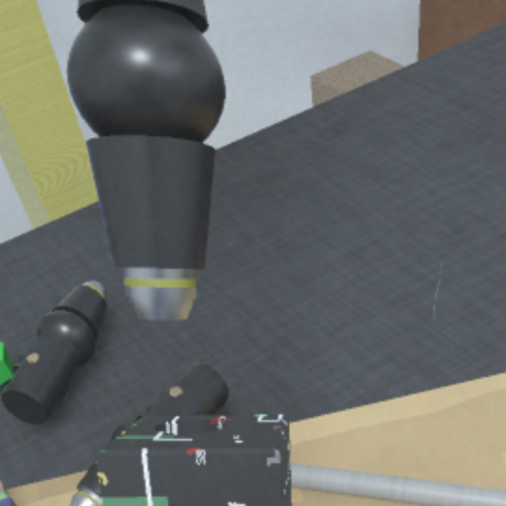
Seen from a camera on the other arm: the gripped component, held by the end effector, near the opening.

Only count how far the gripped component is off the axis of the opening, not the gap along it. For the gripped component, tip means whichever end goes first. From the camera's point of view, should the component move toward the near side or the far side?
Toward the far side.
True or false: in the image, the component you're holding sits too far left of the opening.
True
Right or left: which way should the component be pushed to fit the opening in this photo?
It should be pushed to the right.
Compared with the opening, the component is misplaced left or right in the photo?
Left
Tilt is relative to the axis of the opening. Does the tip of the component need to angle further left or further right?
Further right
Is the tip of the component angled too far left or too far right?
Too far left
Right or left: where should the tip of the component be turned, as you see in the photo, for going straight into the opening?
right
